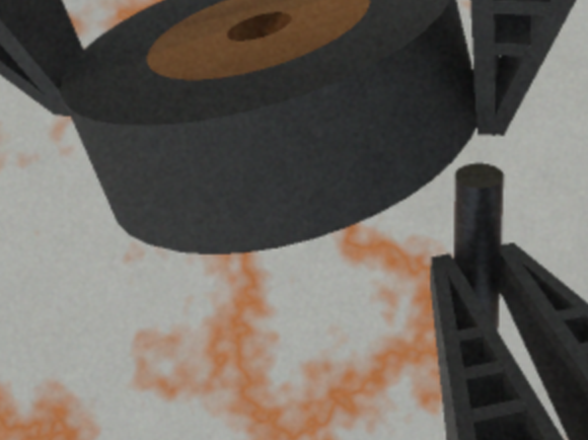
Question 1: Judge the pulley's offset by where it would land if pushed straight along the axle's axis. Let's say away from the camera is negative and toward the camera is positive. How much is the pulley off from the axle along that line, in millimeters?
+20.0 mm
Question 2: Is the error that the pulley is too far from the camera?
No
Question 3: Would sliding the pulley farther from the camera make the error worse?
No
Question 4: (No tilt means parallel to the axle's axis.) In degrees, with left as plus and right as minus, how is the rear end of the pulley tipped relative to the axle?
+13°
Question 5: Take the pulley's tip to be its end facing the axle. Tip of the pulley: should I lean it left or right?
Left.
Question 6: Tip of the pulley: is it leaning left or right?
Right.
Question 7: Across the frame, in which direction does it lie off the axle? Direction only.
left
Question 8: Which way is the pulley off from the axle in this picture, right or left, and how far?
Left, 21.3 mm
